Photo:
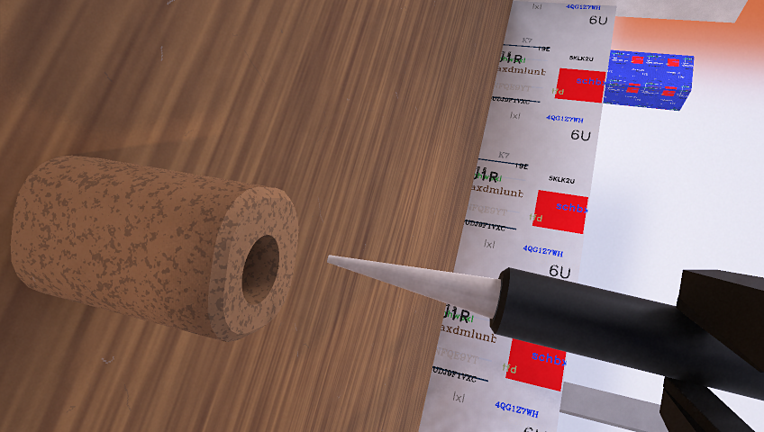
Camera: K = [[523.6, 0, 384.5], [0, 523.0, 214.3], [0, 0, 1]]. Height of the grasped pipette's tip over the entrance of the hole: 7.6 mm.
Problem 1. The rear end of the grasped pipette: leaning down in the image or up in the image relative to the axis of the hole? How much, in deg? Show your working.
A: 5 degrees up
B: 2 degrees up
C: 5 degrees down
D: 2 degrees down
Tip at (328,258)
50 mm back along its center line: (597,323)
If it were straight, that would be at (610,316)
The difference has a component of 9.0 px down in the image
At about 5.92 px/mm, that's 9.0 / 5.92 = 1.5 mm
Its rear end leans asin(1.5 / 50) = 2° that way, so its tip points up in the image
Answer: D
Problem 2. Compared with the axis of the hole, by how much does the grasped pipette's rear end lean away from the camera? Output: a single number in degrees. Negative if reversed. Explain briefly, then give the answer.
If it were straight, the grasped pipette would be seen about 69° from end-on
It's seen about 78° from end-on
Its rear end leans 78 - 69 = 9° away from the camera, so its tip points toward the camera
Answer: +9
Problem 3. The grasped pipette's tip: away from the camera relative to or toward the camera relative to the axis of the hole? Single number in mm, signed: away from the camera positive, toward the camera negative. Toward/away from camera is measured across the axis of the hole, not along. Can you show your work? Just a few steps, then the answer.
Tip at (328,258), hole at (261,269)
Gap along the axis ≈ 7.6 mm
Pushed straight in, it lands at (292,251)
Its miss has a component of 25.4 px away from the camera
Scale that way ≈ 2.47 px/mm
Offset = 25.4 / 2.47 = 10.3 mm
Answer: +10.3
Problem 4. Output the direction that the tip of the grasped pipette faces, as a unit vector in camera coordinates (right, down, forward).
[-0.97, -0.22, 0.12]
